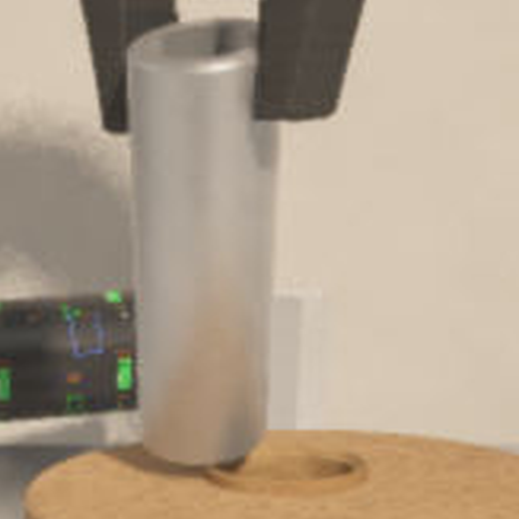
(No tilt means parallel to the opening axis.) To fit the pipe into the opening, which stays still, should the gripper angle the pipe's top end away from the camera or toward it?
Angle the top end 21 degrees away from the camera.
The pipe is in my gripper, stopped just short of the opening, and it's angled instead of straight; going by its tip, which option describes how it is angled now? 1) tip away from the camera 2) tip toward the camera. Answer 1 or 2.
1
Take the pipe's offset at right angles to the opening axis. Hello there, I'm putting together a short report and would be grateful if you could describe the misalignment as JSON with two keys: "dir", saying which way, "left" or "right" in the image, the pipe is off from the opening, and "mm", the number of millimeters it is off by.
{"dir": "left", "mm": 21}
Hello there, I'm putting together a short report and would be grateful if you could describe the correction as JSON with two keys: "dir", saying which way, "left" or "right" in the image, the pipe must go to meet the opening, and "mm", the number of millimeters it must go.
{"dir": "right", "mm": 21}
